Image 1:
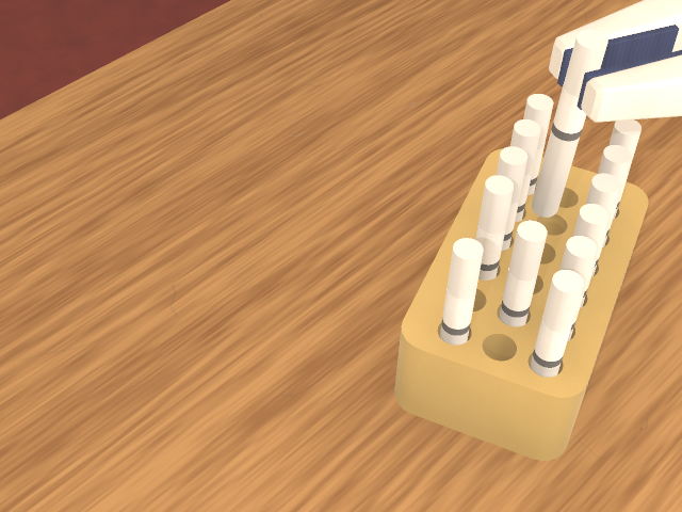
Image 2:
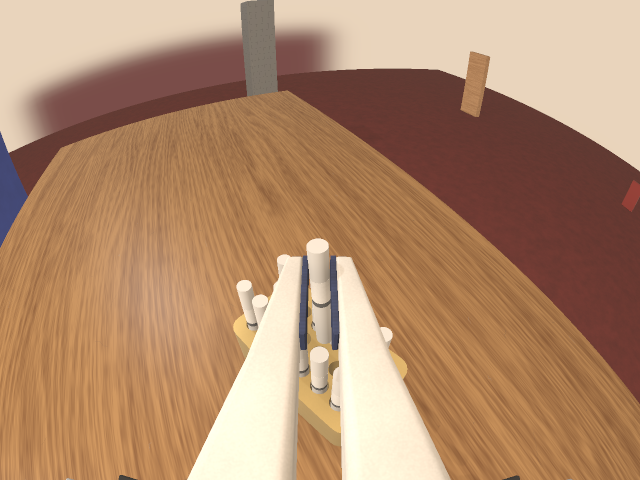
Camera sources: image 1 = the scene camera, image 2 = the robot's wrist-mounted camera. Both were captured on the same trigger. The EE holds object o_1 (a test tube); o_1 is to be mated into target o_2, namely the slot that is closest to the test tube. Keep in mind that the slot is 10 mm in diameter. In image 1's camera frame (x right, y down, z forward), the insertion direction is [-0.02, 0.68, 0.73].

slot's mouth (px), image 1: (539, 252)
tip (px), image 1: (544, 208)
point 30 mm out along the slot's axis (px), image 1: (556, 182)
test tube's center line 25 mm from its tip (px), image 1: (561, 149)
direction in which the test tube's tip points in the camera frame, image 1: [-0.05, 0.65, 0.76]
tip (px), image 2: (324, 338)
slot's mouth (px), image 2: (319, 353)
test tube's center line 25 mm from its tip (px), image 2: (322, 309)
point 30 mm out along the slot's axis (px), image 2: (319, 324)
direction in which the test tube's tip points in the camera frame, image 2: [0.05, 0.75, 0.66]
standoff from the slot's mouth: 17 mm
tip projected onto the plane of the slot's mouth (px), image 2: (324, 353)
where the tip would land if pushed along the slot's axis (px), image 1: (535, 246)
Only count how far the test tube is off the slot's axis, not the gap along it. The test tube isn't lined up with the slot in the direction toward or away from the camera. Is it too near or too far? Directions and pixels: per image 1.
Too far
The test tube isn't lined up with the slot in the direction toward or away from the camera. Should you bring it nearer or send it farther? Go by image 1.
Nearer
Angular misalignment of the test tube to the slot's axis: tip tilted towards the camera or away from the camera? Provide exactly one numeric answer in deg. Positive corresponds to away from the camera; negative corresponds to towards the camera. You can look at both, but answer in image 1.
2
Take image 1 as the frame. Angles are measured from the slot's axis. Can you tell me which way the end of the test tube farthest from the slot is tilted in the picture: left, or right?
Right
